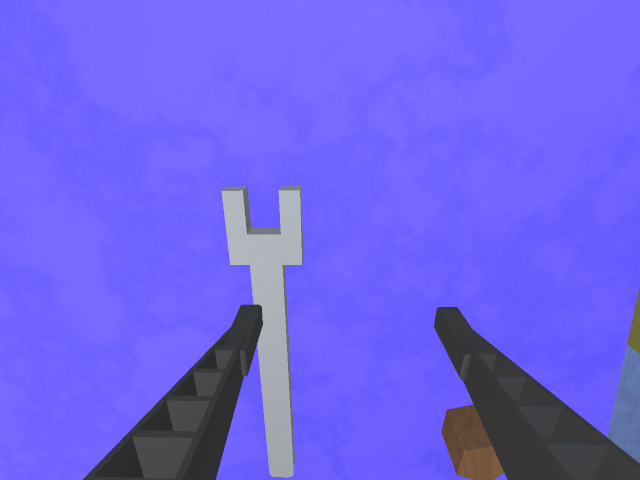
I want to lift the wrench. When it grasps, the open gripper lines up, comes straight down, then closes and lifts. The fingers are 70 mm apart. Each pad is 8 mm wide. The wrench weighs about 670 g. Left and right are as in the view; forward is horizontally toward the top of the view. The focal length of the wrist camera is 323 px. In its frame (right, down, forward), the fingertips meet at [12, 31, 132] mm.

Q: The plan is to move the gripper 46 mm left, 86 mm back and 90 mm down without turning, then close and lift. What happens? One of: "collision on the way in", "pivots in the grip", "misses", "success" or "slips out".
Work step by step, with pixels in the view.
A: Open fingertips: [231, 341] and [322, 343]
Their height above the table: 7 mm
Way in: clear.
The fingers overlap it by 6 mm from their tips.
Width at the pads: 22 mm
Once gripped, the pads press on it head-on.
Weight: about 670 g
Center of mass: [273, 342], 1 mm horizontally from the middle of where it's gripped
The pads can hold that.
Answer: success
